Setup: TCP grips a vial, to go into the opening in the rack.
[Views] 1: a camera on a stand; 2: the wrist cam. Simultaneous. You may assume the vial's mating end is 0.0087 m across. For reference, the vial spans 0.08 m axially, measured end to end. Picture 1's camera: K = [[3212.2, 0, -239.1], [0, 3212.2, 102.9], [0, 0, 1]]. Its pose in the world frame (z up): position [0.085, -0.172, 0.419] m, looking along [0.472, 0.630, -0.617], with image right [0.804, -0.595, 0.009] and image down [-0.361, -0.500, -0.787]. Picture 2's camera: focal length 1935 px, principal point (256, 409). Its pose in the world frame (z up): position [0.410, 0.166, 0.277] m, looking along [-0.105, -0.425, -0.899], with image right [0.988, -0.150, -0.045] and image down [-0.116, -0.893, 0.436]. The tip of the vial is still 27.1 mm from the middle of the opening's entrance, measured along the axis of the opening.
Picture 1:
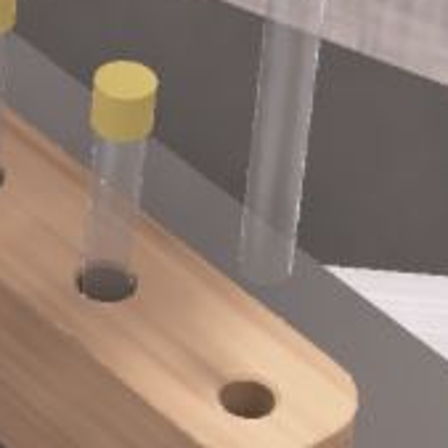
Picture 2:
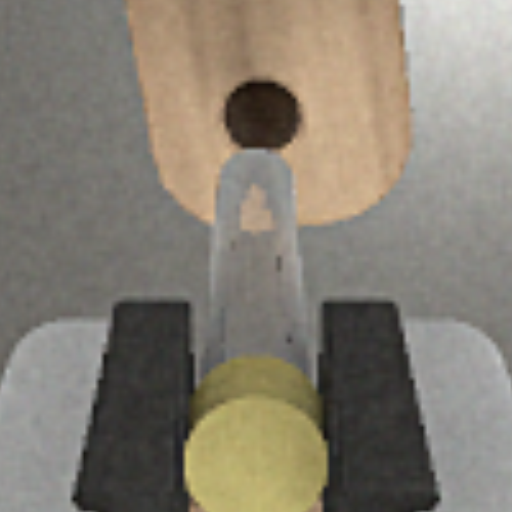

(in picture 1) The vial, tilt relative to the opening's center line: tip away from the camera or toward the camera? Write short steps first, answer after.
Tip at (264, 270)
50 mm back along its center line: (294, 9)
If it were straight, that would be at (298, 26)
The difference has a component of 17.4 px away from the camera
At about 3.79 px/mm, that's 17.4 / 3.79 = 4.6 mm
Its rear end leans asin(4.6 / 50) = 5° that way, so its tip points toward the camera
Answer: Toward

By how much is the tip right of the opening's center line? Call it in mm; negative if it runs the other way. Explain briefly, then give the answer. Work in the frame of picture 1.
Tip at (264, 270), opening at (247, 395)
Gap along the axis ≈ 27.1 mm
Pushed straight in, it lands at (247, 391)
Its miss has a component of 1.0 px left
Scale that way ≈ 5.99 px/mm
Offset = 1.0 / 5.99 = 0.2 mm
Answer: -0.2
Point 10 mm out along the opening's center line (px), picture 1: (254, 351)
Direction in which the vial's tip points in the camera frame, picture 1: [-0.01, 0.84, 0.54]
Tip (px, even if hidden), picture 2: (255, 184)
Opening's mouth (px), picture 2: (261, 118)
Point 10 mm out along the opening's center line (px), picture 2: (258, 143)
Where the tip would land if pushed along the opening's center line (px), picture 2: (265, 112)
